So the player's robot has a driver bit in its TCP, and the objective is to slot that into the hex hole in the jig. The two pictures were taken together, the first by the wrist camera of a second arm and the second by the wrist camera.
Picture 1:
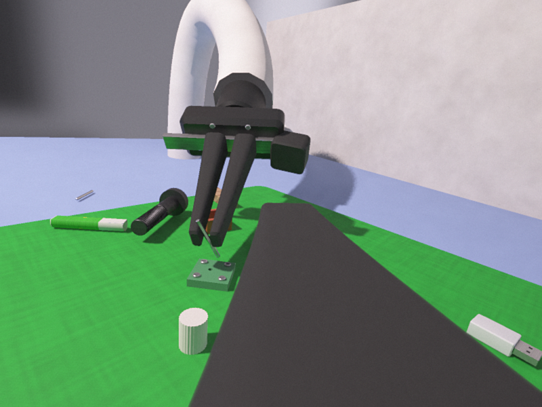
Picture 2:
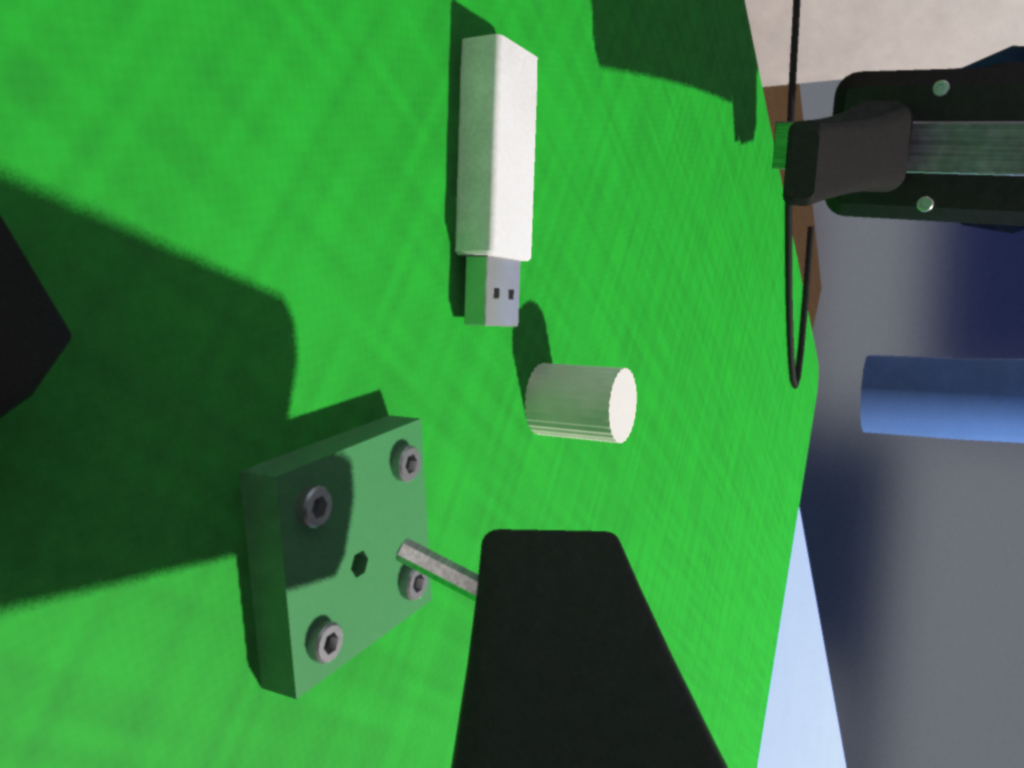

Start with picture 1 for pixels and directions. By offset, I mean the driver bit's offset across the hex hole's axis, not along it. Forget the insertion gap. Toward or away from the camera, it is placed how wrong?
Too far away from the camera
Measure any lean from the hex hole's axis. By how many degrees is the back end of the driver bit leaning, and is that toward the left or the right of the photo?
27°, toward the left.
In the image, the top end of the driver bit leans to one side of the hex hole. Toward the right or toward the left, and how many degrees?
Toward the left, 27°
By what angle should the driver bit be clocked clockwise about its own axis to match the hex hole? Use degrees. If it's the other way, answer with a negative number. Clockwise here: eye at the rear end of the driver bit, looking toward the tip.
0
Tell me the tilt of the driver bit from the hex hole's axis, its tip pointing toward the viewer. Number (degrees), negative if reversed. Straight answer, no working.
-8
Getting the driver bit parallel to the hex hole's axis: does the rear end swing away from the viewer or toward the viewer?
away
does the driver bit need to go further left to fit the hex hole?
yes
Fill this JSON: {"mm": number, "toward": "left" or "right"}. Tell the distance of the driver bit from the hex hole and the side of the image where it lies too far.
{"mm": 5.8, "toward": "right"}
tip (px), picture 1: [218, 256]
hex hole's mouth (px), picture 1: [210, 269]
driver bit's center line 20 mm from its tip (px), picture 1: [207, 236]
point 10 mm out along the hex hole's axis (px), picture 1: [210, 257]
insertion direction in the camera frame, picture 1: [-0.10, 0.95, 0.31]
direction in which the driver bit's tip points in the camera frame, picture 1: [0.35, 0.81, 0.47]
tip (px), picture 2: [400, 548]
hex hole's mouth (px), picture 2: [359, 564]
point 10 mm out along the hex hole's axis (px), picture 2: [418, 576]
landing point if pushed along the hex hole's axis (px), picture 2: [341, 537]
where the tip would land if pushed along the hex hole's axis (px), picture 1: [218, 268]
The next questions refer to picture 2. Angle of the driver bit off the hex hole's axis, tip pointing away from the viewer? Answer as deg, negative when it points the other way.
-24
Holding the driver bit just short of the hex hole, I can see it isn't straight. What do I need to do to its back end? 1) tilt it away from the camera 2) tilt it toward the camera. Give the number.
2
